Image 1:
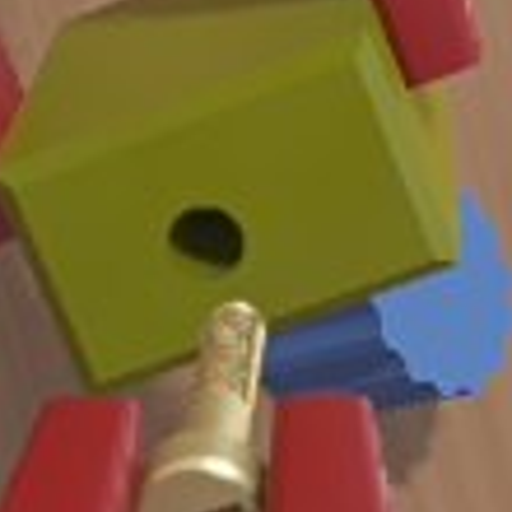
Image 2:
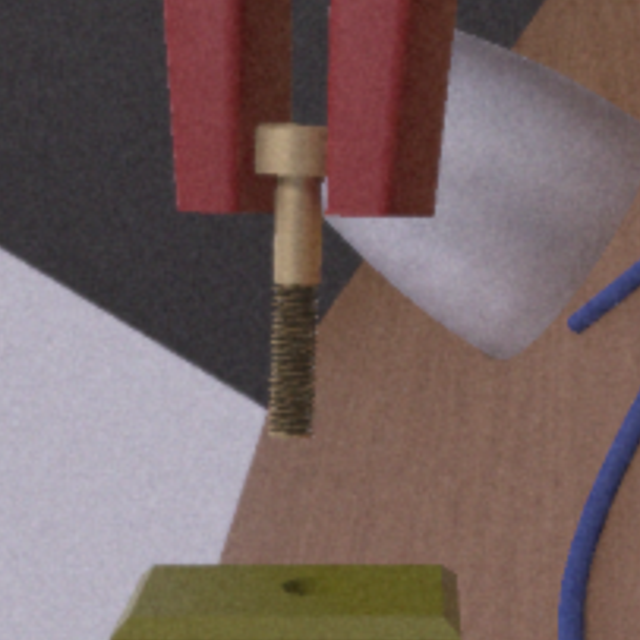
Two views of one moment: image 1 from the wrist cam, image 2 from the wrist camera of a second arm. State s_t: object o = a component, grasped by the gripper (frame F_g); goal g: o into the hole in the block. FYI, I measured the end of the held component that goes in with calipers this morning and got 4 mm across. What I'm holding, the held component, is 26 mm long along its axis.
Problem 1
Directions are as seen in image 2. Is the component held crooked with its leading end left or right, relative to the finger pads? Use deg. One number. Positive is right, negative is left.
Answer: -1.5

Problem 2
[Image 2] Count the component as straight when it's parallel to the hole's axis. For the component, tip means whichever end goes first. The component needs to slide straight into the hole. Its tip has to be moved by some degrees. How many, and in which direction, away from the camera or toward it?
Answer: 3.1 degrees, away from the camera.

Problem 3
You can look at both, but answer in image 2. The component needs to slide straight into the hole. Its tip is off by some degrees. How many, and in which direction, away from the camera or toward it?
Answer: 3.1 degrees, toward the camera.

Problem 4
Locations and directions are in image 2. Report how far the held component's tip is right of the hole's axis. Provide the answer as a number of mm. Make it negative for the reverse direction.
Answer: -1.7

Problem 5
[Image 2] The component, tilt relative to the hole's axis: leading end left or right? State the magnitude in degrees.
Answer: left, 2.9 deg

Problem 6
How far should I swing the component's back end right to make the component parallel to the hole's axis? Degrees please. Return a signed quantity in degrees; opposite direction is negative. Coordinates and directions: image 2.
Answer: -2.9

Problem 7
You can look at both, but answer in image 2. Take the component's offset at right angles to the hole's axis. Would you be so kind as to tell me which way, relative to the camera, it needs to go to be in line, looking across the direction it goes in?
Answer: Toward the camera
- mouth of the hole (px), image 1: (205, 243)
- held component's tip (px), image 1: (234, 330)
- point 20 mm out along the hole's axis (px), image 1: (184, 347)
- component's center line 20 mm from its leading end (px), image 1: (208, 475)
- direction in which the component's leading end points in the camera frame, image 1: [0.03, -0.30, 0.95]
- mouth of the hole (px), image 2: (313, 586)
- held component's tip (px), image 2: (291, 435)
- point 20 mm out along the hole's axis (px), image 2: (310, 352)
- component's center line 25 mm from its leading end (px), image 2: (302, 134)
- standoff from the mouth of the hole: 12.5 mm
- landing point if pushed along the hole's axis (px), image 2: (293, 577)
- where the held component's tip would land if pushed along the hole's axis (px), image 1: (244, 266)
